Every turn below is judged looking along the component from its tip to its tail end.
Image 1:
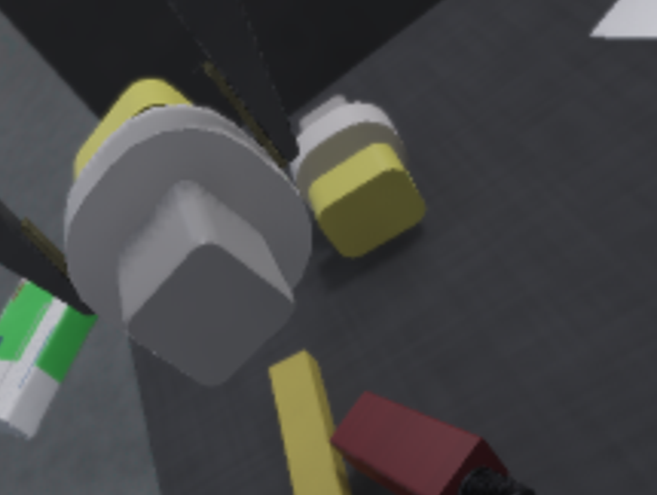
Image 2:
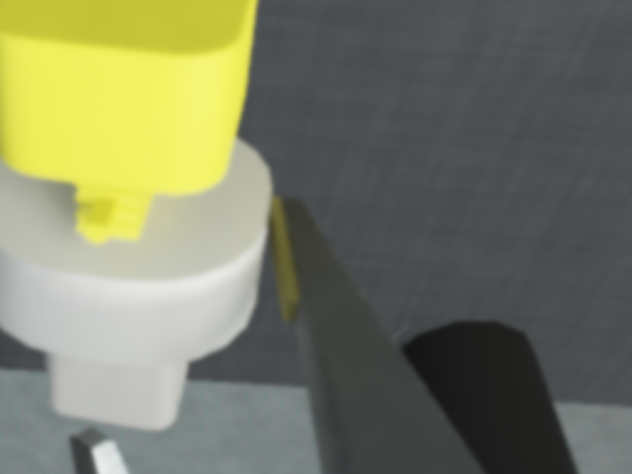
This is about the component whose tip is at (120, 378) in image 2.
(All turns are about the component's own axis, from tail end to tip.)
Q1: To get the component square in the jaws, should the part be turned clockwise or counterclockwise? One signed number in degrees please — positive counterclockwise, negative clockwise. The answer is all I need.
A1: -11
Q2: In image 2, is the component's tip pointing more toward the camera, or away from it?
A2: away
